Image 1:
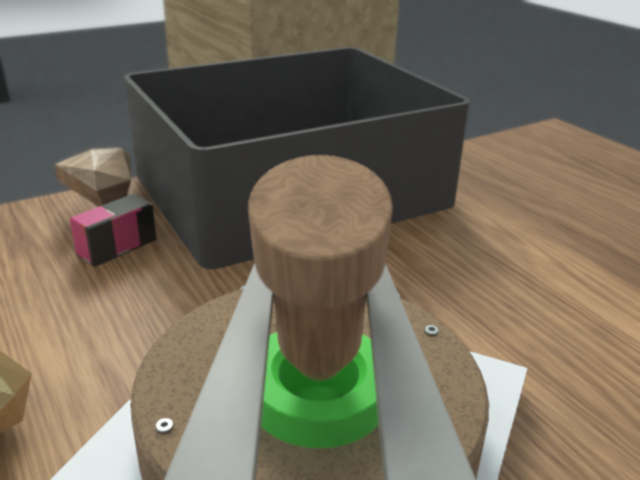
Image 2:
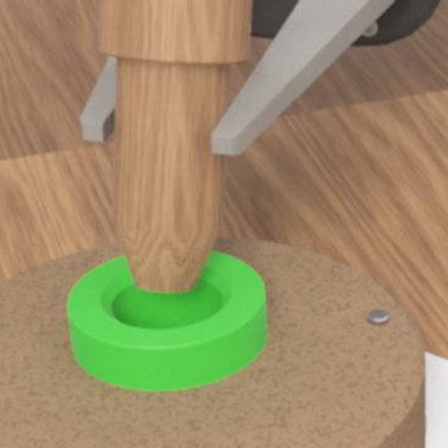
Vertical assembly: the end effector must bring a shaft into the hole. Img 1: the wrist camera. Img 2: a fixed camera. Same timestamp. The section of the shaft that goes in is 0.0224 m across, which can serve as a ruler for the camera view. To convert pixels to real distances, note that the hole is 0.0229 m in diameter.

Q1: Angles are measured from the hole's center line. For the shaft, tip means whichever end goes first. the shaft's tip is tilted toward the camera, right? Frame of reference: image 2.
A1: yes

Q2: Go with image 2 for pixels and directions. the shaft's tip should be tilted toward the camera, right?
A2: no
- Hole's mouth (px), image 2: (166,294)
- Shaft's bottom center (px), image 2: (164,285)

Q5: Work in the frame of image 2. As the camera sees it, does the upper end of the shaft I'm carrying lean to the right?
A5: Yes

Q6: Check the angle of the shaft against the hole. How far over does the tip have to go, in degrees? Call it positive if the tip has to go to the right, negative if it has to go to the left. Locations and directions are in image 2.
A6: +8°
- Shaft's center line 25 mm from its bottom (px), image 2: (169,164)
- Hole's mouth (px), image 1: (318,366)
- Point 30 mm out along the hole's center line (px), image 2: (153,163)
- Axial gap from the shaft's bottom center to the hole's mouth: 2.1 mm
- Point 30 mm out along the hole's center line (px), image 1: (321,277)
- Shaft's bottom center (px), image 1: (319,361)
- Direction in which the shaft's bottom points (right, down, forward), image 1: [0.00, 0.65, 0.76]
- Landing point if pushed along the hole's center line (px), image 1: (319,366)
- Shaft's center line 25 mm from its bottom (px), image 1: (319,309)
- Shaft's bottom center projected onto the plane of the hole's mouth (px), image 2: (165,294)
